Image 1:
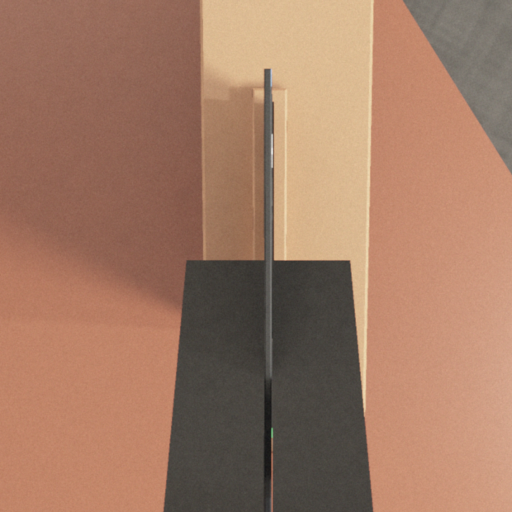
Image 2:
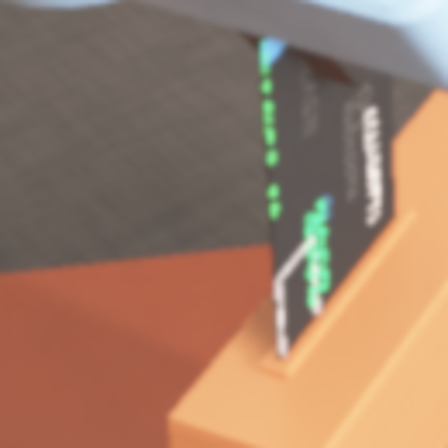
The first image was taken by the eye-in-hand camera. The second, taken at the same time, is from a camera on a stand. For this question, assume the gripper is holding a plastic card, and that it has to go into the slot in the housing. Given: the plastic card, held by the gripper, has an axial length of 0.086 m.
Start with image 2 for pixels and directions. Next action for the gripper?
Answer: It's lined up and straight, so push it straight in.
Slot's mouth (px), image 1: (269, 233)
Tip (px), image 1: (270, 234)
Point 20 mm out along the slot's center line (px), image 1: (269, 242)
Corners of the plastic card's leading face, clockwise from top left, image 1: (268, 111), (272, 111), (272, 351), (268, 351)
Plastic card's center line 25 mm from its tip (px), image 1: (269, 247)
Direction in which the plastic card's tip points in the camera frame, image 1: [0.01, -0.18, 0.98]
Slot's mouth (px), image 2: (339, 283)
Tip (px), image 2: (339, 283)
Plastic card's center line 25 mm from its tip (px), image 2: (335, 198)
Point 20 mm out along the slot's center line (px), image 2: (336, 215)
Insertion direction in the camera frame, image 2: [-0.06, 0.84, 0.54]
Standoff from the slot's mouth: 0.2 mm
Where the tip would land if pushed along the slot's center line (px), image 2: (339, 284)
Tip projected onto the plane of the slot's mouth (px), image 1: (270, 234)
